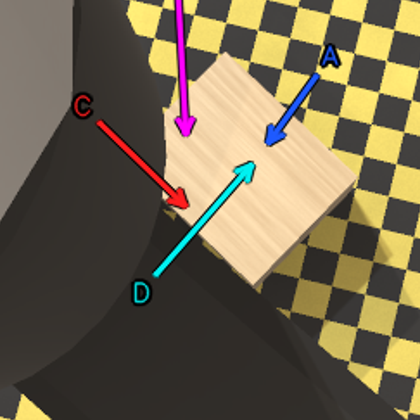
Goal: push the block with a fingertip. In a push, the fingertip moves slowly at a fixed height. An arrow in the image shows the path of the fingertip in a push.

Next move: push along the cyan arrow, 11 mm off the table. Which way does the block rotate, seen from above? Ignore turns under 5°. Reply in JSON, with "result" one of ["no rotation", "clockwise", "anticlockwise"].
{"result": "no rotation"}
